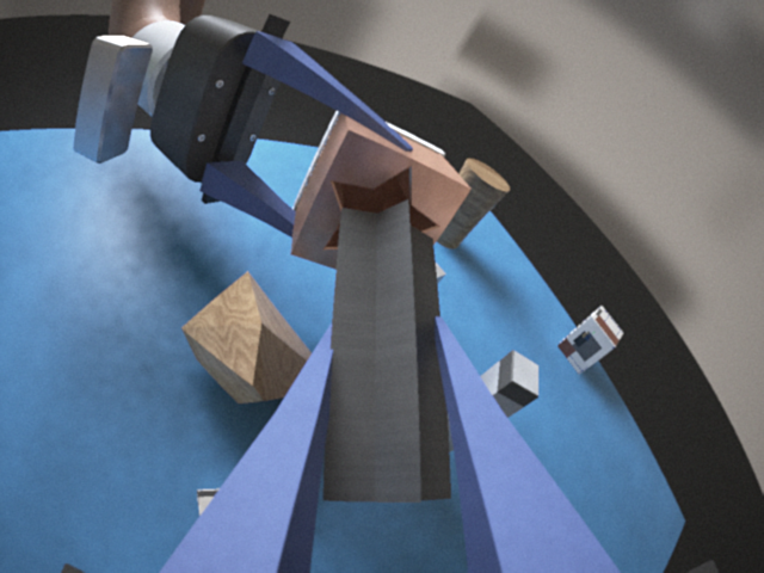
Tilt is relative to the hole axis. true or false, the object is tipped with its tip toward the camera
true
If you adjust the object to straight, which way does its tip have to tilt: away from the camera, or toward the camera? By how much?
Away from the camera, 18 degrees
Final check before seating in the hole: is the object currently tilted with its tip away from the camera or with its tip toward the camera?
It is tilted with its tip 18° toward the camera.
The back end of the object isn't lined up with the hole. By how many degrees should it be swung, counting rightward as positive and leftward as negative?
+12°
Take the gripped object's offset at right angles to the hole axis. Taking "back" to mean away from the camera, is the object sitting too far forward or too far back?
too far back
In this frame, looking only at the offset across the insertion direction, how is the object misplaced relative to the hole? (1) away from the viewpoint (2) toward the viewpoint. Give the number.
1
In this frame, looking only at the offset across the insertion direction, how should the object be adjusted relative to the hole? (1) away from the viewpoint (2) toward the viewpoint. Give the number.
2
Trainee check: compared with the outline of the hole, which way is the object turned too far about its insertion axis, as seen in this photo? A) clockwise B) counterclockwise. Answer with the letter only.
B
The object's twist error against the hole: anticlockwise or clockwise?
The twist error is anticlockwise.
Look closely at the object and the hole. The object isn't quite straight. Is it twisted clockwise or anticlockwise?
anticlockwise
